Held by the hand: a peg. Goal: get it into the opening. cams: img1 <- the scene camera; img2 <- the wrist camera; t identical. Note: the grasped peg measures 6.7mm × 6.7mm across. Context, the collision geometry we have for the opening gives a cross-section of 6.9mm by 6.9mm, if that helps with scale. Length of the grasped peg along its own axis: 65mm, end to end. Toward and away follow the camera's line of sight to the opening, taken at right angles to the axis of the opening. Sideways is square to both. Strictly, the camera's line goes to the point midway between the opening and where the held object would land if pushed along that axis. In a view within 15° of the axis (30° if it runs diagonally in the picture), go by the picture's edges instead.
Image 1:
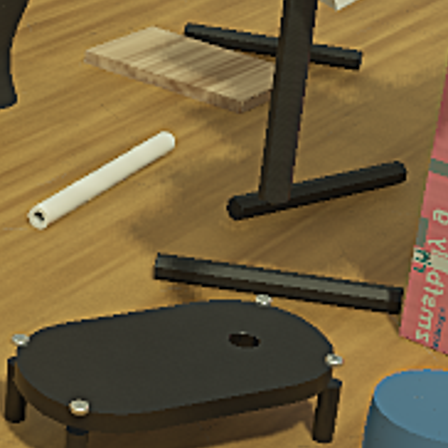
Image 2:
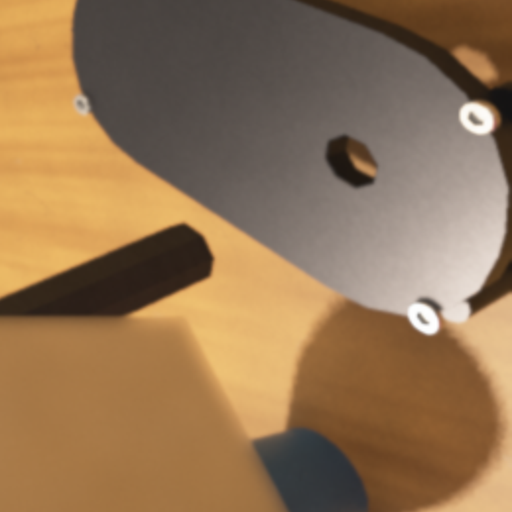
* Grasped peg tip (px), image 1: [273, 198]
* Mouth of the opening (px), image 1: [244, 339]
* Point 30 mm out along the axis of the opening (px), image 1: [260, 219]
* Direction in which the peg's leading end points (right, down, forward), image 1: [-0.06, 0.89, 0.45]
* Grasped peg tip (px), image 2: [191, 250]
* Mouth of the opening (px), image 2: [350, 161]
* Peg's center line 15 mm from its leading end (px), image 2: [100, 290]
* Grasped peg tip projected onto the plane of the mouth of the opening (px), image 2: [368, 172]
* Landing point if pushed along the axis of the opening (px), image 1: [254, 338]

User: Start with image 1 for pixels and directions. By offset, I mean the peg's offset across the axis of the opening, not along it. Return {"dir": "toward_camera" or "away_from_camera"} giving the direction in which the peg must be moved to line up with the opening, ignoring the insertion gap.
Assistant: {"dir": "toward_camera"}
